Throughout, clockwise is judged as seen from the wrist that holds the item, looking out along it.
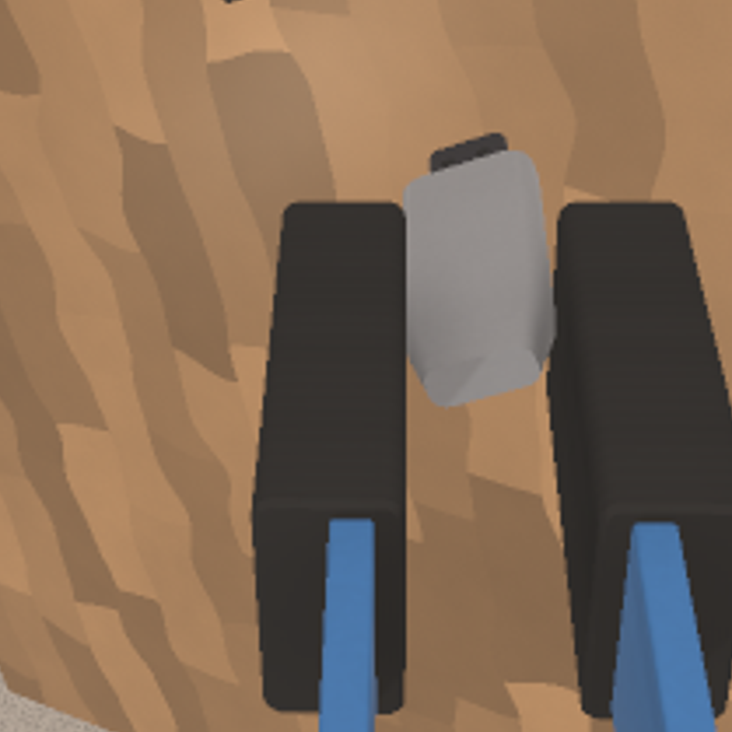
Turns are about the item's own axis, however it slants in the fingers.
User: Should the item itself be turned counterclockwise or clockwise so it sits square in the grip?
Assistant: Clockwise
